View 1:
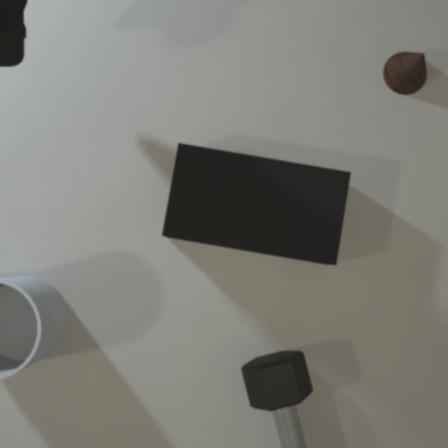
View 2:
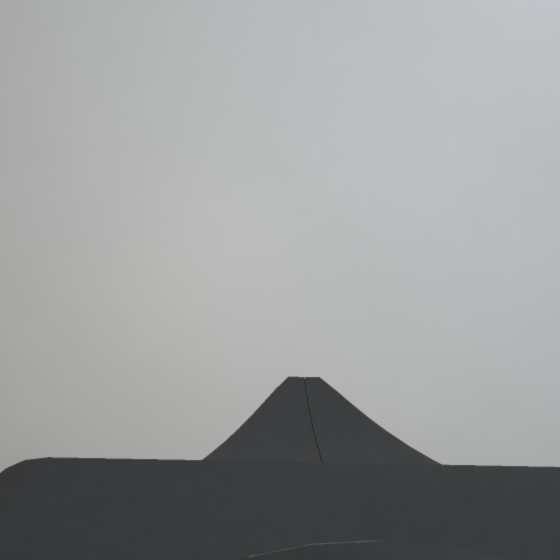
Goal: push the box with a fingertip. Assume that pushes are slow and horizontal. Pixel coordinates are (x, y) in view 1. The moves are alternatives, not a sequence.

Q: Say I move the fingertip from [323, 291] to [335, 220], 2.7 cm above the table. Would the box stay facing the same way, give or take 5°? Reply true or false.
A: false

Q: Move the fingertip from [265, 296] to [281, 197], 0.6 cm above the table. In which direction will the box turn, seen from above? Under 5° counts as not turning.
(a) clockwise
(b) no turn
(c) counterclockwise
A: c

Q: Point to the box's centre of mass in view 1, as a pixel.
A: [255, 206]

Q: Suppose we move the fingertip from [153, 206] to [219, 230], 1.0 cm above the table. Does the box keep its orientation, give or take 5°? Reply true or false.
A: false

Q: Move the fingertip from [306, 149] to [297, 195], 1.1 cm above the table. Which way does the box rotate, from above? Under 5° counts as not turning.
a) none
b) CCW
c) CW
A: c

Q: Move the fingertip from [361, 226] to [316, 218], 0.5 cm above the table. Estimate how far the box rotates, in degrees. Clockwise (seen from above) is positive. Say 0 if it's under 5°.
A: 0

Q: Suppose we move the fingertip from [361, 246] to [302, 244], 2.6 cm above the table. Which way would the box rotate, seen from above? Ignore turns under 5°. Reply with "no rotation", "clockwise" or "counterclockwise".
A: clockwise

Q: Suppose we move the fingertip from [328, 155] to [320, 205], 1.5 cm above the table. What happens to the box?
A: It slides, and turns clockwise by about 25° (seen from above).

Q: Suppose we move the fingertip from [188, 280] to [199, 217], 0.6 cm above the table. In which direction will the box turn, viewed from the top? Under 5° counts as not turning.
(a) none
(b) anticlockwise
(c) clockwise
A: c

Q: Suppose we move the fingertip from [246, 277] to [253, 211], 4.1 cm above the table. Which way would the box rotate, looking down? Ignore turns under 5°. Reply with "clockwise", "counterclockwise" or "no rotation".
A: no rotation
